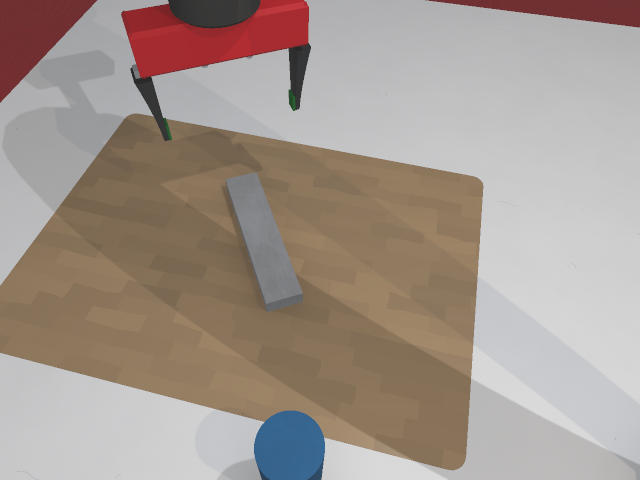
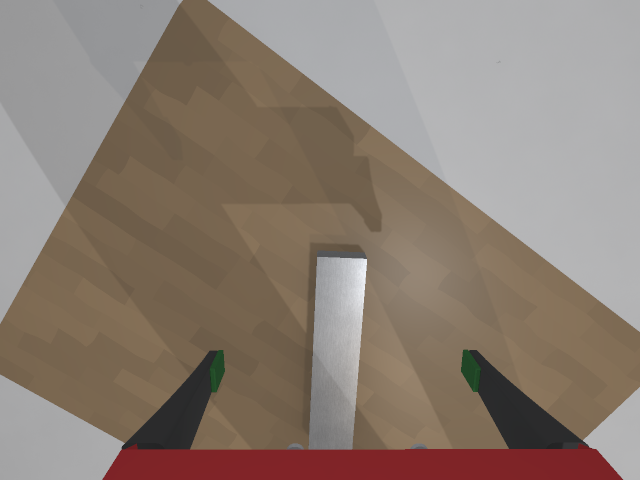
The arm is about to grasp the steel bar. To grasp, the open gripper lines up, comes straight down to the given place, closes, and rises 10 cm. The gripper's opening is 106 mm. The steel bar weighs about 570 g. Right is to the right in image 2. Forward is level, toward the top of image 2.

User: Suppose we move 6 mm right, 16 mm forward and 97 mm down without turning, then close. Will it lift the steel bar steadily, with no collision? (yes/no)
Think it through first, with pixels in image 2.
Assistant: Open fingertips: (266, 260) and (422, 260)
Their height above the table: 5 mm
Way in: clear.
The fingers overlap it by 10 mm from their tips.
Width at the pads: 32 mm
Once gripped, the pads press on it head-on.
Weight: about 570 g
Center of mass: (335, 356), 73 mm horizontally from the middle of where it's gripped
That's more twist than the pads can resist.
Answer: no

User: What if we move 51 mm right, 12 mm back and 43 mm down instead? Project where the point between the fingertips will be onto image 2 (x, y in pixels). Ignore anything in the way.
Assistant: (429, 337)

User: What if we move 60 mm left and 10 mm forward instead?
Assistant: (207, 340)

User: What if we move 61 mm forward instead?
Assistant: (345, 227)

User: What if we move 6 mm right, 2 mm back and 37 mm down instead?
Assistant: (350, 326)
